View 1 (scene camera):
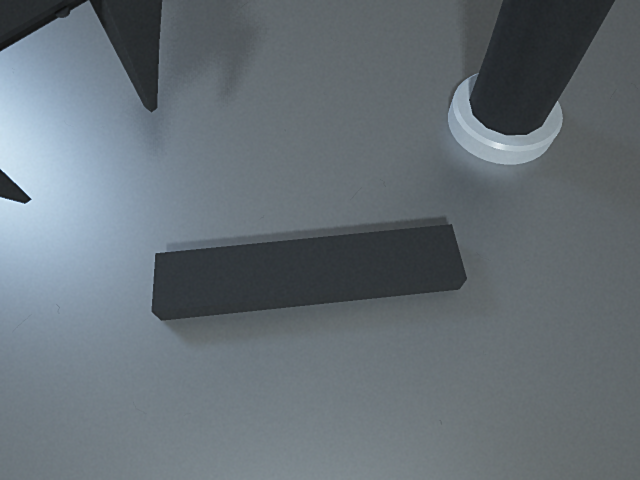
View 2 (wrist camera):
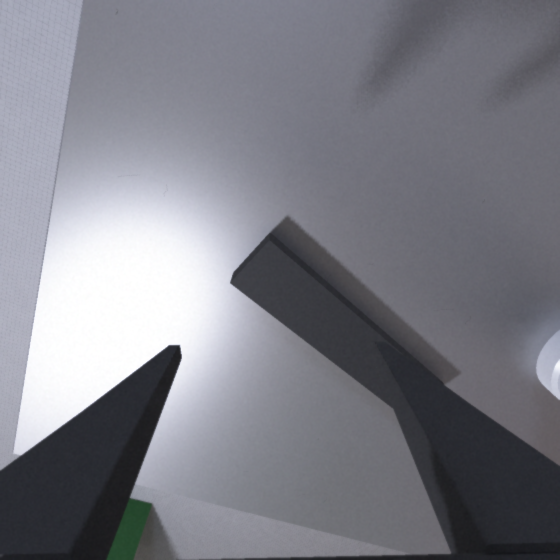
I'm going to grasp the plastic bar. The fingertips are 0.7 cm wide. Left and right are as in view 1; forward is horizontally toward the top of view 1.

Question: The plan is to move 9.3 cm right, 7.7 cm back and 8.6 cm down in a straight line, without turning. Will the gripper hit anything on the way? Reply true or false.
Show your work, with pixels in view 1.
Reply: Path of the gripper's tip: [91, 150] to [294, 355]
Height above the table: 13.3 cm to 4.6 cm
Nothing is in the way.
Answer: false
